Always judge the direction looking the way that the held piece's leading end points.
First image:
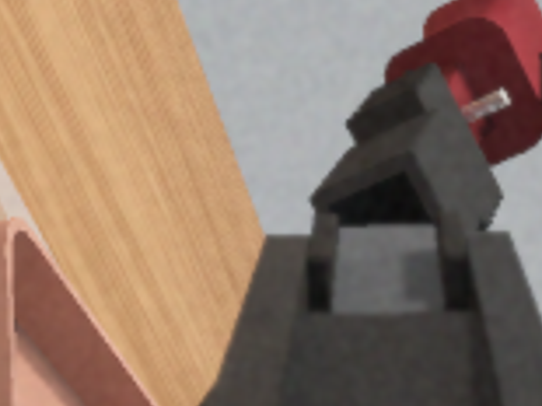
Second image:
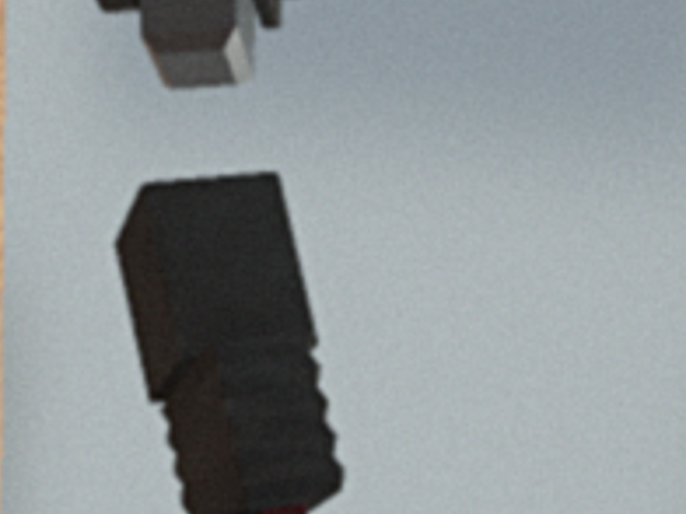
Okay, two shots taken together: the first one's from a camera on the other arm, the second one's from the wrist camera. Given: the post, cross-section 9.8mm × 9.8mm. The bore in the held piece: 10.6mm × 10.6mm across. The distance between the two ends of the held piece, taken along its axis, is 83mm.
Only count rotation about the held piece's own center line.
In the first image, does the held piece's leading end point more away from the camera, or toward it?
toward
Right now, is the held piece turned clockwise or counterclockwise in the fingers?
clockwise
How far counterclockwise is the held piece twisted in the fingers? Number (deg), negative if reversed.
-20.8
